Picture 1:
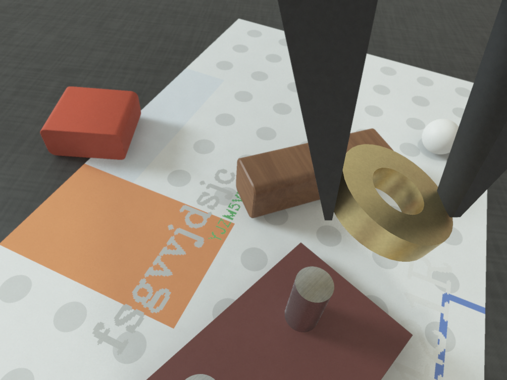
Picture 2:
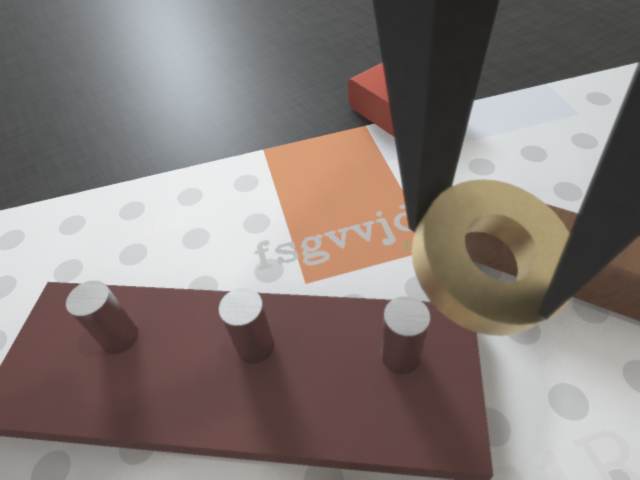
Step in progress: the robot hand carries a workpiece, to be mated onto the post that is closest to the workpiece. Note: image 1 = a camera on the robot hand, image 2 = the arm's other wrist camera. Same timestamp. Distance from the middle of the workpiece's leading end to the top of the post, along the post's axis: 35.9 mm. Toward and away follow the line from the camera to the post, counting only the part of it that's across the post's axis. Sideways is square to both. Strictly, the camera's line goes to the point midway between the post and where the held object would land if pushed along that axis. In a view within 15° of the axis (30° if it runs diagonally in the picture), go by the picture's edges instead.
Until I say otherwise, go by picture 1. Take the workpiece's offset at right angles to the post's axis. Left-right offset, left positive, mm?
-9 mm

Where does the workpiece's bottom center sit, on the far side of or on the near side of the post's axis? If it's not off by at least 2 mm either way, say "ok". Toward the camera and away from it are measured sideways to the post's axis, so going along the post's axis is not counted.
far side

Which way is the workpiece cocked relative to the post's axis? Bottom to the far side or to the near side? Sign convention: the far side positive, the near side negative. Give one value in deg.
-8.7

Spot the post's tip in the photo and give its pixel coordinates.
(314, 283)

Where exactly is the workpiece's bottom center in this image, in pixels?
(379, 208)

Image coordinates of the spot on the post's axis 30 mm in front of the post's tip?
(333, 240)

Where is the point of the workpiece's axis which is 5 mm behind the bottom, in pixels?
(389, 199)

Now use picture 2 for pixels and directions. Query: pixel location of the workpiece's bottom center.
(484, 262)

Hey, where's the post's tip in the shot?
(406, 315)

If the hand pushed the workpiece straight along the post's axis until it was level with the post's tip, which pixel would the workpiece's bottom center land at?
(461, 330)

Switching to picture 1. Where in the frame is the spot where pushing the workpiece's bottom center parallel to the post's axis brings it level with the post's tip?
(350, 264)
